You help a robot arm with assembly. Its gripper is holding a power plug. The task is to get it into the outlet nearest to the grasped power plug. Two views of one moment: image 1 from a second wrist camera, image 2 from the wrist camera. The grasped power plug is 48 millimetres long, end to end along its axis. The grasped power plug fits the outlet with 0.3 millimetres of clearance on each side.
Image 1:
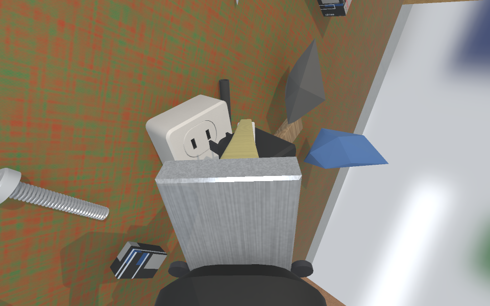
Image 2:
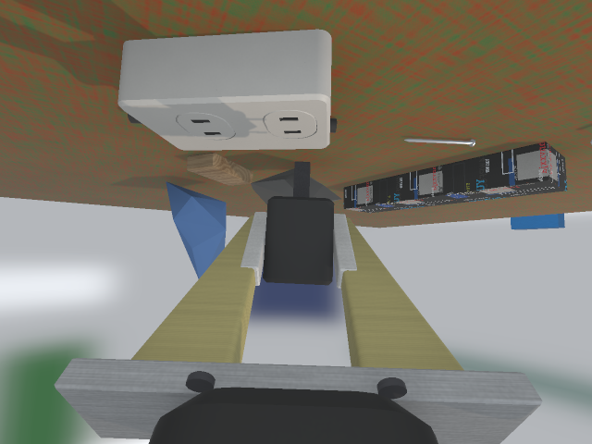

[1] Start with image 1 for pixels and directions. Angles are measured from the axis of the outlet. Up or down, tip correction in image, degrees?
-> Down 4°
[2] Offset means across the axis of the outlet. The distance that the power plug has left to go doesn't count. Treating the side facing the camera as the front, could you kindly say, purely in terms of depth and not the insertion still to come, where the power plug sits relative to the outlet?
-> In front of it
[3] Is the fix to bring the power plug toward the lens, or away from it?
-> Away from the lens, 4 mm.
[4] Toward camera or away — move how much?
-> 4 mm away from the camera.
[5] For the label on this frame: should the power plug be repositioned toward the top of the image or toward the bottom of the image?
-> Bottom
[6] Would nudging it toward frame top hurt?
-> Yes
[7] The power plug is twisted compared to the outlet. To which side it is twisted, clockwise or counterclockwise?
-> Clockwise
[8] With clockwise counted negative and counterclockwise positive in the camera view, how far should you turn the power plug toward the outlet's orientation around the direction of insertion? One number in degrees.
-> +6°
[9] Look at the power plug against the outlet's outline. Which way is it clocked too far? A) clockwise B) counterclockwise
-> A
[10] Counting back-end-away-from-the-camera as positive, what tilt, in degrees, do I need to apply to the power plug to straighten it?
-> 3 degrees
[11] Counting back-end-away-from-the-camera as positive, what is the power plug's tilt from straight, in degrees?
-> -3 degrees
